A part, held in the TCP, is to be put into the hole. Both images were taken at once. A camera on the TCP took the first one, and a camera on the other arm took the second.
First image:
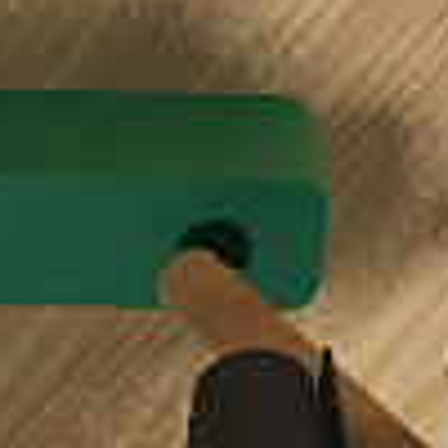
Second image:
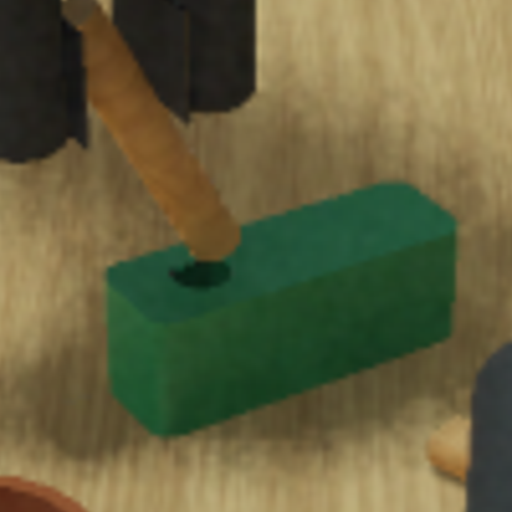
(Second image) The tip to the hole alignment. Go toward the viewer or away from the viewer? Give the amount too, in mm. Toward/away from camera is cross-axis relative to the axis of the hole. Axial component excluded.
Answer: toward, 3.1 mm

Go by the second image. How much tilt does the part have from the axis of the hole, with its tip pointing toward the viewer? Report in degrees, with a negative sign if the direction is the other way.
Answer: -18

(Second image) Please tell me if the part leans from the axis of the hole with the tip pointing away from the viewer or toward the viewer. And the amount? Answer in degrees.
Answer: away, 18°

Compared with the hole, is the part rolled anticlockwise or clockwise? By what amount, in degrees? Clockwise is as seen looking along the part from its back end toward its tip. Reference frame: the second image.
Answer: clockwise, 1°

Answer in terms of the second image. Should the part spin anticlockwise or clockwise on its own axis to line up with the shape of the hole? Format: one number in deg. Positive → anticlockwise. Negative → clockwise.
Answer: 1

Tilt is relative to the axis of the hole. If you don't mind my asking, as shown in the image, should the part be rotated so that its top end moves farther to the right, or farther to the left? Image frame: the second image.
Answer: Its top end should move 22° farther to the right.

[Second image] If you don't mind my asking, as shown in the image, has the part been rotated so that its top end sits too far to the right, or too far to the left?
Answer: Its top end sits 22° too far to the left.

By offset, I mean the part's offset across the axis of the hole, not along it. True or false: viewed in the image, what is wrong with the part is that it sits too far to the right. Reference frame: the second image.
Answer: True

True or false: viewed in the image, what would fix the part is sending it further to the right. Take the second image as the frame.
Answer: False
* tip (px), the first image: [187, 279]
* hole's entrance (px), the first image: [214, 251]
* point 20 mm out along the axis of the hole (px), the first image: [225, 348]
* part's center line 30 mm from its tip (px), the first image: [323, 404]
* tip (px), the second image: [215, 239]
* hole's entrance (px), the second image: [201, 271]
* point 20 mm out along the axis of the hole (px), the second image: [198, 164]
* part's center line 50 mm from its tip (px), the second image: [81, 32]
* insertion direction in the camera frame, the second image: [-0.07, 0.82, 0.56]
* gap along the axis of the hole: 4.2 mm
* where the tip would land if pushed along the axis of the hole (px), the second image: [216, 261]
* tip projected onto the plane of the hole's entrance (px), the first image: [186, 260]

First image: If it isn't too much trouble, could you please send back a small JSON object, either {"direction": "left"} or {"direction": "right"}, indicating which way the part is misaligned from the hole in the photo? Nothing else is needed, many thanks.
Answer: {"direction": "left"}

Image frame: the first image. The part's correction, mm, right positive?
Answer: 3.8 mm

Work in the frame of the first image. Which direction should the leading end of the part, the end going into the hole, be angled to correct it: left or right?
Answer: right

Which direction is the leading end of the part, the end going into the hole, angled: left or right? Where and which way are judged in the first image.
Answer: left
